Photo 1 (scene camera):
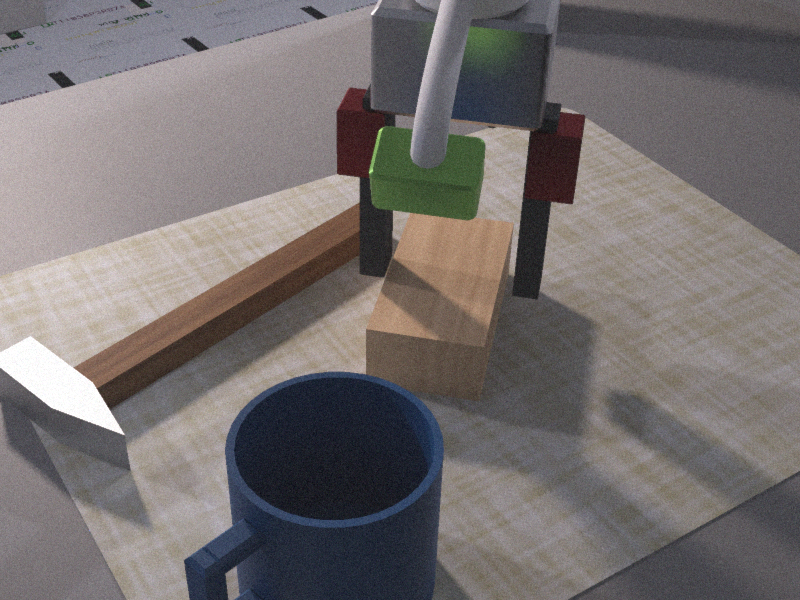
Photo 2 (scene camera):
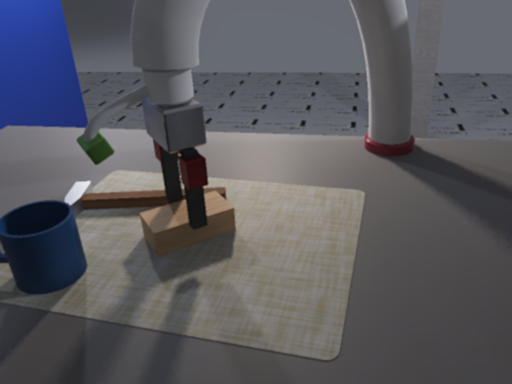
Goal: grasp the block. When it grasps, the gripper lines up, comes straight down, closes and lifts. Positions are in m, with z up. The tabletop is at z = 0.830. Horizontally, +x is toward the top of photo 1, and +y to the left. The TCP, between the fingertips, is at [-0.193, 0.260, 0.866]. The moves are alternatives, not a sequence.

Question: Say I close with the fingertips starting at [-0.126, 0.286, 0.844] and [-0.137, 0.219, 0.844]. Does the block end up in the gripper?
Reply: Yes

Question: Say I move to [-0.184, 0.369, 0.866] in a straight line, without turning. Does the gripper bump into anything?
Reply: Yes

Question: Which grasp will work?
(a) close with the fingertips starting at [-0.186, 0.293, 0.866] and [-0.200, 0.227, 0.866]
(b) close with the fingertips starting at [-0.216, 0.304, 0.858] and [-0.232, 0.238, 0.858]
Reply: (b)
